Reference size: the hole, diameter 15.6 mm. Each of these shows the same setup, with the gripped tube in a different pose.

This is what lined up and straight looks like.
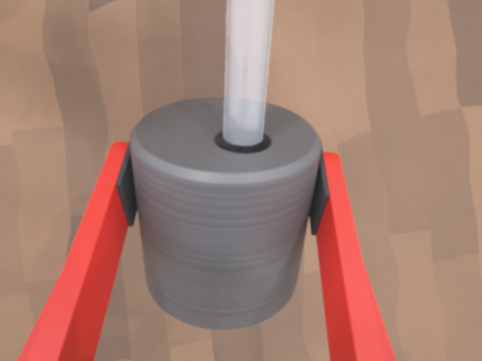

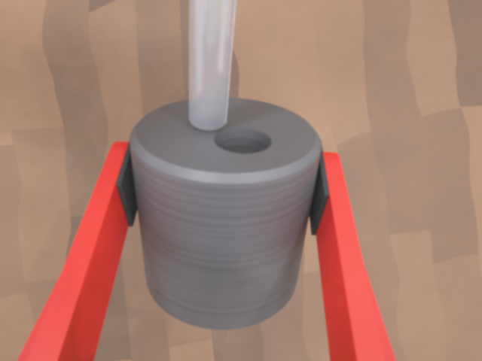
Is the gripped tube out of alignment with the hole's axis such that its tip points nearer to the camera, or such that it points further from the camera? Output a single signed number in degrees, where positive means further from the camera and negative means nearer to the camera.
13
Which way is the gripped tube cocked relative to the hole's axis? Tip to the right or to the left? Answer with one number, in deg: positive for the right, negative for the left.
-2
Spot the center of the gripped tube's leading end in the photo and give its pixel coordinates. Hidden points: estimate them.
(208, 118)
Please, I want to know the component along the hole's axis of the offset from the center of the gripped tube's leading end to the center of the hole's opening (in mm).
2.0
